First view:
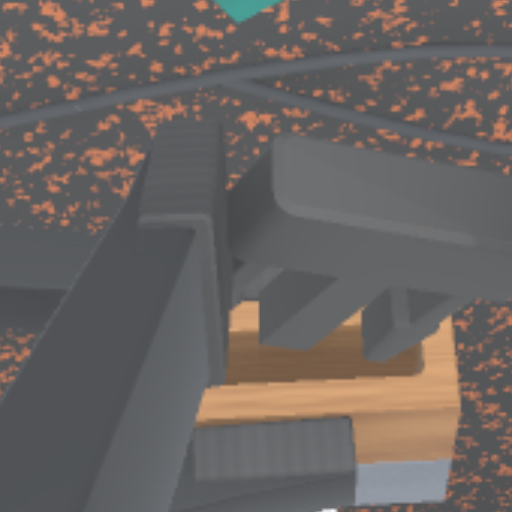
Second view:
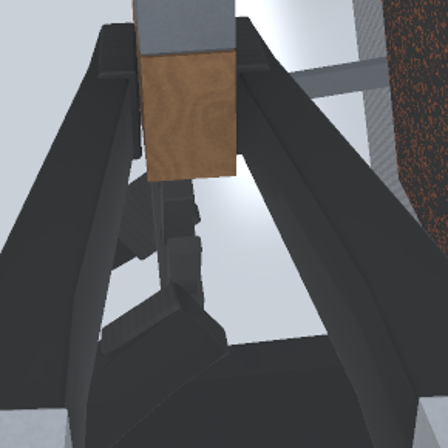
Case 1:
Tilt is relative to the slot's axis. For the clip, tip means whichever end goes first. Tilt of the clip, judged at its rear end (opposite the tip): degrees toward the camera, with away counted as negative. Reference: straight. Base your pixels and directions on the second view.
-27°
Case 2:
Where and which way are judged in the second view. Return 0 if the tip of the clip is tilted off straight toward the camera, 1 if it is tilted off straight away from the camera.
0
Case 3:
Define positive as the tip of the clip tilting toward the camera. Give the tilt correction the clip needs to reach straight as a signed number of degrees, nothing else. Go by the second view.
-27
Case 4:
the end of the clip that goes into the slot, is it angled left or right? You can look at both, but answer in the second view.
right
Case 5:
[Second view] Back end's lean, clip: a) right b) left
b
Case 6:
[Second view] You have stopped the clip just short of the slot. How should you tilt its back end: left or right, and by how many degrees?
Right, 2°
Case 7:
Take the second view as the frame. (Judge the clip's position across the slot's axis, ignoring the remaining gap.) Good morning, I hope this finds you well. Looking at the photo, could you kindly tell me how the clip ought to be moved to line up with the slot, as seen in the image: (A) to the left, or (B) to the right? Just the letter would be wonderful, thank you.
B
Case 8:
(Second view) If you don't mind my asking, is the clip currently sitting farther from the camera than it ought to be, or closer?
closer
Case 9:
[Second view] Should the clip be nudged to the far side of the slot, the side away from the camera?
Yes
